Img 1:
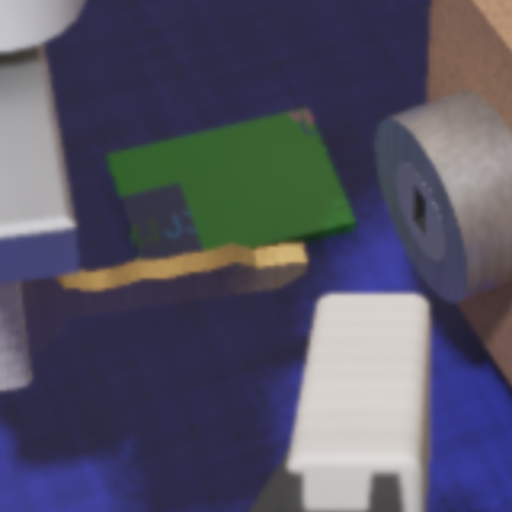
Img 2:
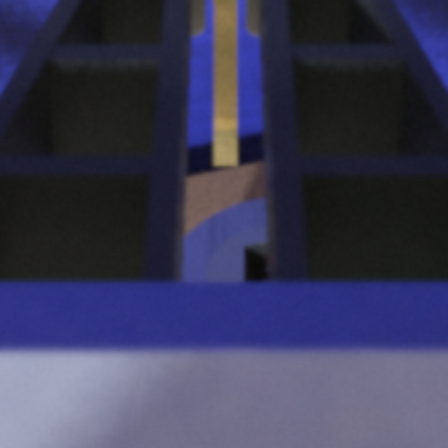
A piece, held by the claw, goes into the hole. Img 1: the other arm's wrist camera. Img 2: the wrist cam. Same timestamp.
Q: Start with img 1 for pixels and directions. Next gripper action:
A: Tilt the piece's rear end 14 deg toward the bottom of the picture and 5 deg to the near side, pivoting on its tip. Then slide it straight in.
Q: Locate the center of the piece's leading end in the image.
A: (303, 258)
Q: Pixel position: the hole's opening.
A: (420, 211)
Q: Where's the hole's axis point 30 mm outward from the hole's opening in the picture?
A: (187, 303)
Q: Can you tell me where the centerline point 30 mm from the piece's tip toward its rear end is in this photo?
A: (41, 294)
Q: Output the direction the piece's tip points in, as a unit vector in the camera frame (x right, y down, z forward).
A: [0.96, -0.13, 0.25]
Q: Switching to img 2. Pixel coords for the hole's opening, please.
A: (256, 263)
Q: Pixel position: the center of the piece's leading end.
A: (225, 160)
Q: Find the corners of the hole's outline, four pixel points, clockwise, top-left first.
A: (244, 246), (267, 241), (268, 281), (244, 285)
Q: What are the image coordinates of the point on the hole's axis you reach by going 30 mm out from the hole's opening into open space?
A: (194, 56)
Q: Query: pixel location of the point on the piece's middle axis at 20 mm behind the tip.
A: (225, 18)
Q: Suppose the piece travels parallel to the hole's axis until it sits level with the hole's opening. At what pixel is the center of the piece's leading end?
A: (256, 262)
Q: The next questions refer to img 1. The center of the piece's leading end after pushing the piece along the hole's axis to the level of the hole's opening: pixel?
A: (420, 211)
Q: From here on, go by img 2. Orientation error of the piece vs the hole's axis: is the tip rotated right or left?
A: Left
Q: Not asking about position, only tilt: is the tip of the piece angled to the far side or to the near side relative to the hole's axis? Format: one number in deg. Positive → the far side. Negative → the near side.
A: 6
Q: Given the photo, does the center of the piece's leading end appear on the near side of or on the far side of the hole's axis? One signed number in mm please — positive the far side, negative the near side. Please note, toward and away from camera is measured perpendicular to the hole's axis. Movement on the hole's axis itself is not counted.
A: 0
